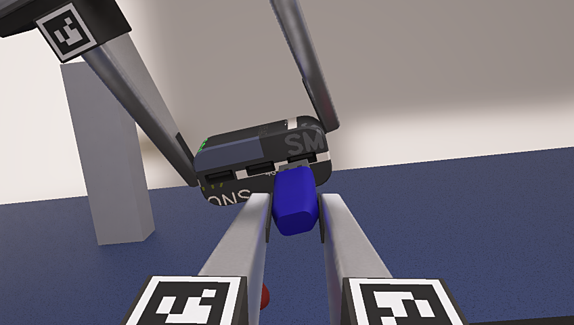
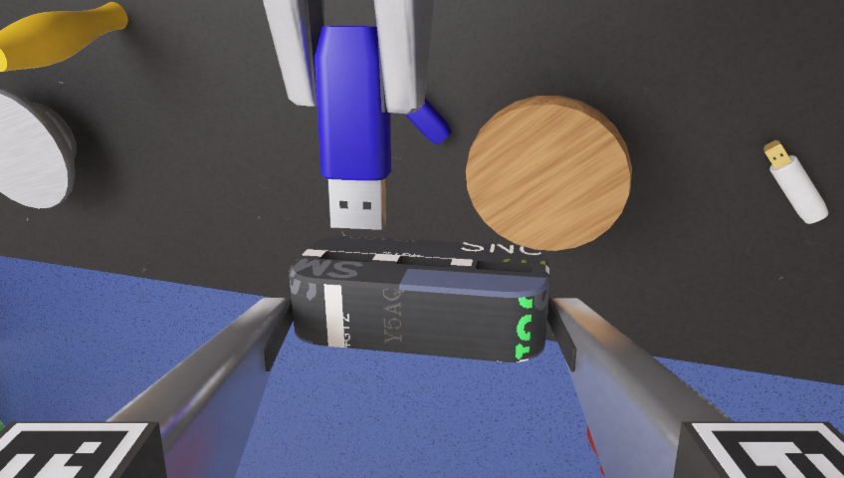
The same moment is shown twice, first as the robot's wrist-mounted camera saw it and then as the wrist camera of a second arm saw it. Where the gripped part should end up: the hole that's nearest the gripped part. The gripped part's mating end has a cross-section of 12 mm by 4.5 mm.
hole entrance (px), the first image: (302, 159)
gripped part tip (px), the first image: (294, 166)
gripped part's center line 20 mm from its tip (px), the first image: (294, 189)
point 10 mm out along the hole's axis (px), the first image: (302, 169)
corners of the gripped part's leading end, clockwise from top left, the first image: (278, 165), (307, 158), (310, 168), (281, 175)
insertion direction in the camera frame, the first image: [0.00, -0.39, 0.92]
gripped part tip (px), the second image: (358, 226)
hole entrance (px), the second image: (347, 256)
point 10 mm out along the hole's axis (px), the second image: (345, 215)
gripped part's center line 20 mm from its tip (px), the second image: (355, 139)
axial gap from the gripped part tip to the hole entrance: 7.9 mm
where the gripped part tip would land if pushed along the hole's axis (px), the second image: (360, 258)
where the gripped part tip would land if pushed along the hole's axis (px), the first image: (294, 159)

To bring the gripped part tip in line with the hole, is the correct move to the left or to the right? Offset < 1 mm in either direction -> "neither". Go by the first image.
right

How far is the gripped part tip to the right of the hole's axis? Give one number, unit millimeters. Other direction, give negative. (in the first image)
-3.3

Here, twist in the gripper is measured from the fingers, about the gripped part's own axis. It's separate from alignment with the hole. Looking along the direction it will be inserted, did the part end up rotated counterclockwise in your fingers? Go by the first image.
Yes

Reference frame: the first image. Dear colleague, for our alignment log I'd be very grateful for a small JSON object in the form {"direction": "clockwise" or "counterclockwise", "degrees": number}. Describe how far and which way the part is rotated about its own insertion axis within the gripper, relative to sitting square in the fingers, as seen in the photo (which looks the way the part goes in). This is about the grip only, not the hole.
{"direction": "counterclockwise", "degrees": 16}

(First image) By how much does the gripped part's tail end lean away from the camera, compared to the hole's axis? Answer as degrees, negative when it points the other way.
+1
